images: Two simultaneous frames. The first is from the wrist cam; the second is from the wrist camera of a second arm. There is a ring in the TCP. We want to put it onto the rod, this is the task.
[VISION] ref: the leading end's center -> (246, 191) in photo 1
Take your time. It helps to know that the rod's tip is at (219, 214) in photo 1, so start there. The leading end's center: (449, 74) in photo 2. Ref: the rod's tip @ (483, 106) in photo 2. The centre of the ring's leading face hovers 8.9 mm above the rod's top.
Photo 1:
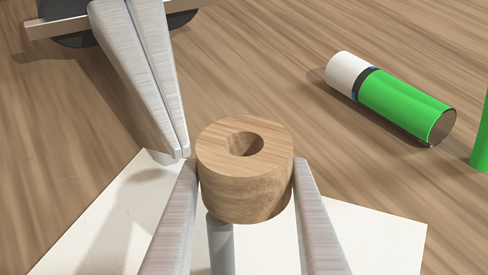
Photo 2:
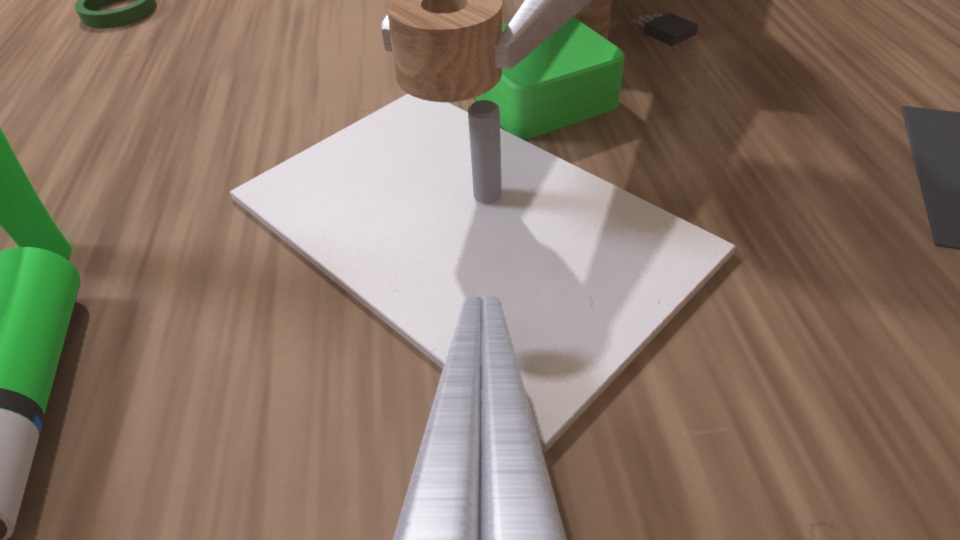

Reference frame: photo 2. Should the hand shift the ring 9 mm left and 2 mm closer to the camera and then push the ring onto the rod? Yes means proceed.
No. That move goes the wrong way. Shift the ring 9 mm right and 2 mm closer to the camera. Then guide it straight on.
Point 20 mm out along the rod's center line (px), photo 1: (215, 166)
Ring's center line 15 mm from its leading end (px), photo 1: (244, 153)
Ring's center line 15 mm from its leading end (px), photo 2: (445, 18)
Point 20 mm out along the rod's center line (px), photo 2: (480, 35)
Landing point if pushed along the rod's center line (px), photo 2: (451, 104)
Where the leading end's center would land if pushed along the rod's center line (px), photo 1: (246, 211)

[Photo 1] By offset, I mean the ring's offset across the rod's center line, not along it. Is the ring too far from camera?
Yes

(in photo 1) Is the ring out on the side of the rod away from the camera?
Yes
